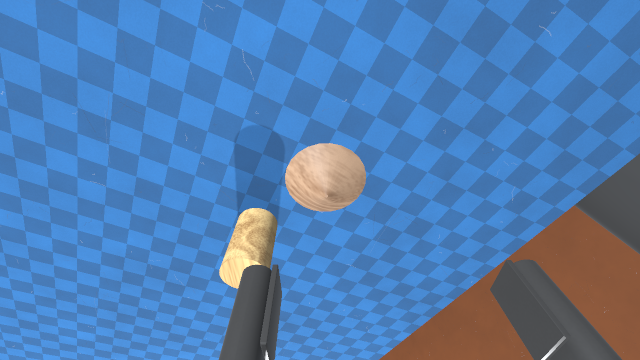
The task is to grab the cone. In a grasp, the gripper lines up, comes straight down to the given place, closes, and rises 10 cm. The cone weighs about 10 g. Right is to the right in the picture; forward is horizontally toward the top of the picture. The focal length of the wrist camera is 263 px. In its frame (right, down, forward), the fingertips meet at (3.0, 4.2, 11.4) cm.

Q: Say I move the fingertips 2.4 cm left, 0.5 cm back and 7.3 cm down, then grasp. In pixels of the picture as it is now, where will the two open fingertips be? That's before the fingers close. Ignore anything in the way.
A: (257, 191) and (395, 188)

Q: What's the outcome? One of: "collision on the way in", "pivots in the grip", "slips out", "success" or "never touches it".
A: slips out
